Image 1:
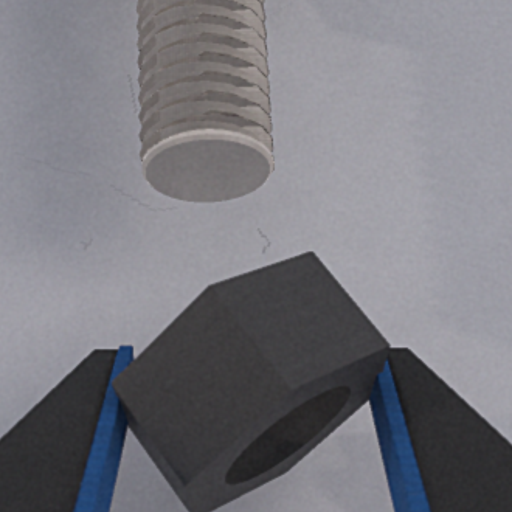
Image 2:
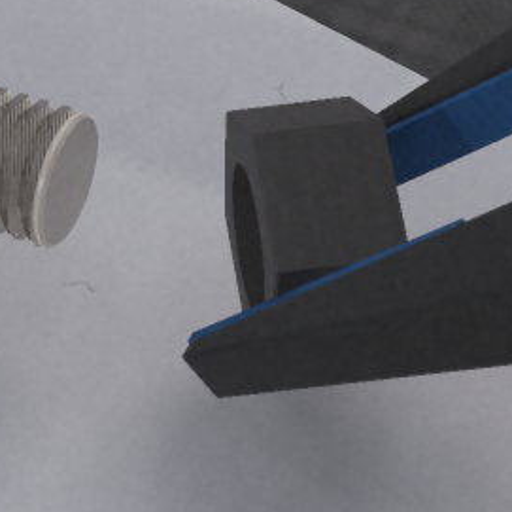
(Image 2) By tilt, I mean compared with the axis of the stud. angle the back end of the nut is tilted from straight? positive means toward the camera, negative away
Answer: -23°

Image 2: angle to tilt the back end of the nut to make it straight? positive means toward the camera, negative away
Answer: +23°

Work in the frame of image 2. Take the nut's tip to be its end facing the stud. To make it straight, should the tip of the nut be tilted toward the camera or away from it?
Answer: The tip should be tilted 23° away from the camera.

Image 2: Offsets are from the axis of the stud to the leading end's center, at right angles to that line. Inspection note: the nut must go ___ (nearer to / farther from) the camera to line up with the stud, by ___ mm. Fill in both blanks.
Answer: Nearer to, 1 mm

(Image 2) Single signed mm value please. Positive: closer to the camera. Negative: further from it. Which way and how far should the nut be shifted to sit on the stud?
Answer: 1

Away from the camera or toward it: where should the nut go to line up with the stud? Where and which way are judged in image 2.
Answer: Toward it

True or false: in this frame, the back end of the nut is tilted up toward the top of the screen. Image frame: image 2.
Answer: True

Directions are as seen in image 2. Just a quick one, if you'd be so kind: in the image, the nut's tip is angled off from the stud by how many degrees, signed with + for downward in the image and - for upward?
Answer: +24°

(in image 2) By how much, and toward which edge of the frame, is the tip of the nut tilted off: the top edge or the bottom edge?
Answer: 24° toward the bottom edge

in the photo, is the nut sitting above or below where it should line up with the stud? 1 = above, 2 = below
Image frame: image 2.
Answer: 2

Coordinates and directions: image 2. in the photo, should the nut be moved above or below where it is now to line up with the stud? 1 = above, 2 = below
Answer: 1
